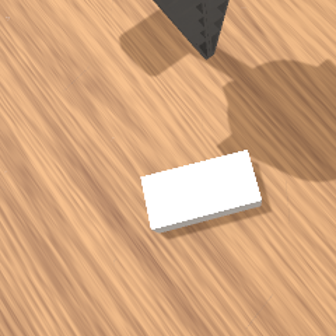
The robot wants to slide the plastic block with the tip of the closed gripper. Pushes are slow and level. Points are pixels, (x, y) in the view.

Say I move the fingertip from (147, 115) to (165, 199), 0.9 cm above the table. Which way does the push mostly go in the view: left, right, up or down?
down

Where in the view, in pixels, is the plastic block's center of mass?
(202, 192)

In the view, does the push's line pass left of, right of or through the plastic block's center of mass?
Left of it

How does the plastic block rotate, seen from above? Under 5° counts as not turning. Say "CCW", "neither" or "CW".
CCW
